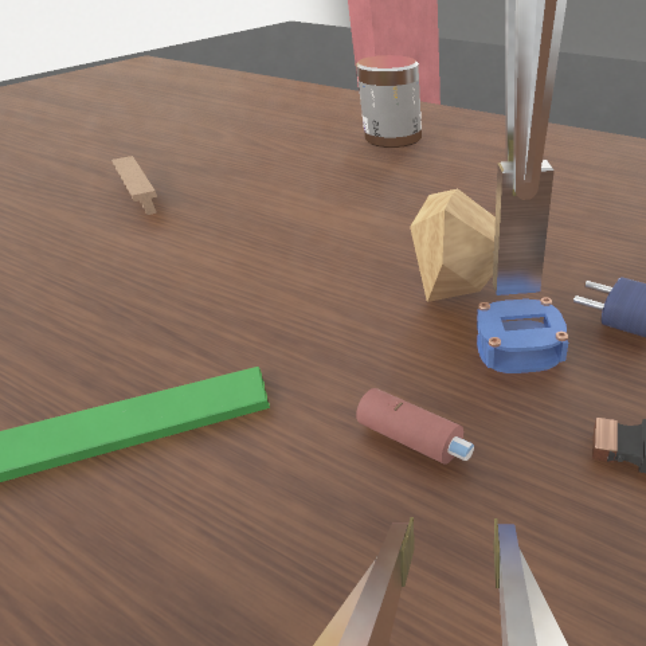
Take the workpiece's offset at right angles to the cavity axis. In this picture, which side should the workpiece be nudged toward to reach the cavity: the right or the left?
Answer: It should be nudged toward the right.

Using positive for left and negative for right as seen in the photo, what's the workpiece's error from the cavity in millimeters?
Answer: +6.7 mm

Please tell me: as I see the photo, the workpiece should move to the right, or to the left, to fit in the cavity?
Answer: To the right

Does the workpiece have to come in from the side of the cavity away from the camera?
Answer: Yes

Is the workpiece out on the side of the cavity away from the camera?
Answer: Yes
